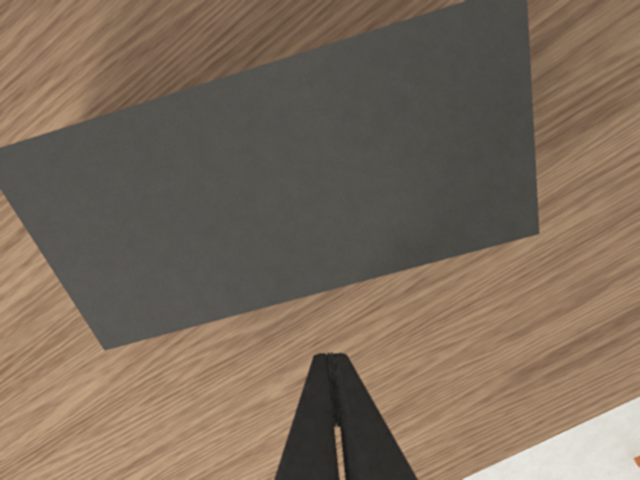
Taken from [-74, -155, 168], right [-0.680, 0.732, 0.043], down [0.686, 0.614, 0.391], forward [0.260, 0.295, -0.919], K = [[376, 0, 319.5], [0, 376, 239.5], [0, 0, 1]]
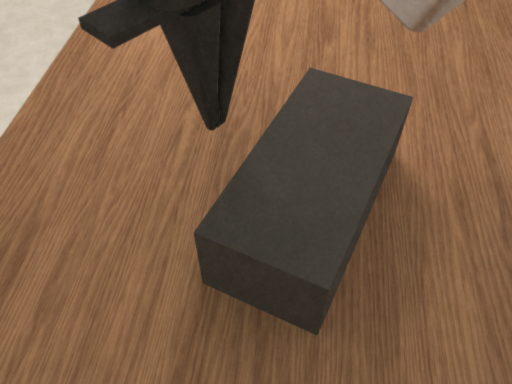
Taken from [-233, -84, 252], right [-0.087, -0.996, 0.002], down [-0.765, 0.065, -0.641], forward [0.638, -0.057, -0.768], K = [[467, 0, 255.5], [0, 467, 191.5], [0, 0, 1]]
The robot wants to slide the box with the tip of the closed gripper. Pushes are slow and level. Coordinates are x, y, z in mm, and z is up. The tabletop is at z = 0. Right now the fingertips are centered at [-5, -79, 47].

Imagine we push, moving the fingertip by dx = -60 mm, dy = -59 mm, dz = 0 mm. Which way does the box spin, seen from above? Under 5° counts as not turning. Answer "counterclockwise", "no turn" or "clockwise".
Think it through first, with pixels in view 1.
The push goes from [330, 357] to [325, 142].
In view 1, it goes mostly up.
The center of mass is at [283, 177]. Projected to the push's height, it's at [280, 192].
The push's line passes right of the center of mass.
Pushing up, right of the center of mass, turns it counterclockwise.
Answer: counterclockwise
